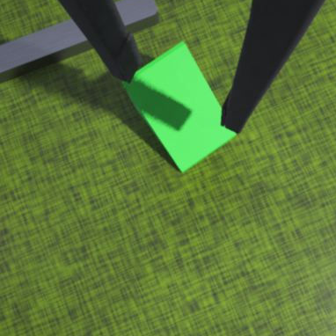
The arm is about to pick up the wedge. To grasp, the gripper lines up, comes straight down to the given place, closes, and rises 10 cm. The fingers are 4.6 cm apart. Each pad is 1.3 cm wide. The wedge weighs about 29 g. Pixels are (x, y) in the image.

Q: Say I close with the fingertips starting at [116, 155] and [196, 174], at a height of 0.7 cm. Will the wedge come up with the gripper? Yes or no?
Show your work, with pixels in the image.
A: Way in: clear.
The fingers overlap it by 0.2 cm from their tips.
They meet a corner or a slope.
That's too steep for friction to hold.
Answer: No
